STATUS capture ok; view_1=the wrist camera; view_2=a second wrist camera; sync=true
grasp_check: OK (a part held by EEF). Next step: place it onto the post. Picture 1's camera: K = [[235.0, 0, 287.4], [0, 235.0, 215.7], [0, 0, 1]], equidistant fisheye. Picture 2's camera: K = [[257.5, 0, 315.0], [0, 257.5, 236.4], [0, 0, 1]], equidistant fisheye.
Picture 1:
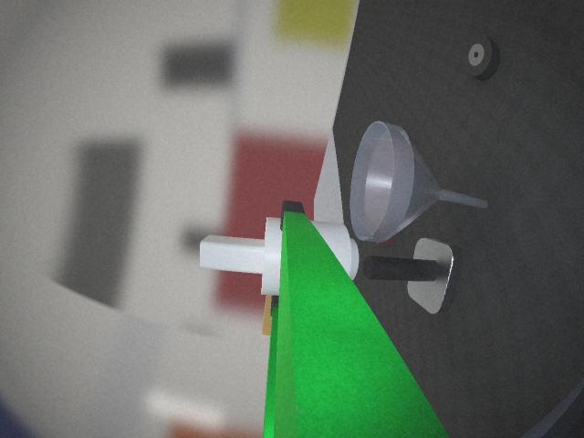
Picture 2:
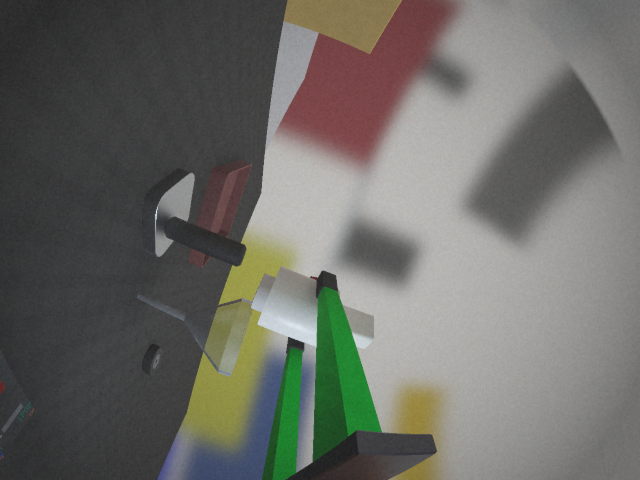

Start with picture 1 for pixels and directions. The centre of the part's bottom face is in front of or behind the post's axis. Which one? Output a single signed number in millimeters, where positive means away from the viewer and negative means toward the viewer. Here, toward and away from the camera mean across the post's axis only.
-19.4

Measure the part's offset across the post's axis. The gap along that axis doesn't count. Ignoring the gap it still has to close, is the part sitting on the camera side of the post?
Yes

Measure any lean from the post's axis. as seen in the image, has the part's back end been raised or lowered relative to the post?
it's been lowered.

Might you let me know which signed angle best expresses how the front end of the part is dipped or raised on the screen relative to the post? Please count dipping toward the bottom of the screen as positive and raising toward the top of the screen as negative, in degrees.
-3°

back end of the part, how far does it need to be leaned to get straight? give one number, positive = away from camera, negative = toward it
+5°

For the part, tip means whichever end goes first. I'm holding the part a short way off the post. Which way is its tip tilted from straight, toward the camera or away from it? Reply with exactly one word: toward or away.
away
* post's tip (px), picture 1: (365, 267)
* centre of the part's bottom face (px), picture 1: (350, 260)
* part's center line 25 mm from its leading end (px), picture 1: (310, 258)
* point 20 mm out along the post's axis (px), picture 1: (338, 265)
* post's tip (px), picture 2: (243, 256)
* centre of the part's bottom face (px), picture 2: (257, 290)
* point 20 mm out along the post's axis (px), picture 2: (269, 266)
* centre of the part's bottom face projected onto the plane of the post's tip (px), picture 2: (233, 281)
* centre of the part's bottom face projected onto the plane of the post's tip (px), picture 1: (377, 262)
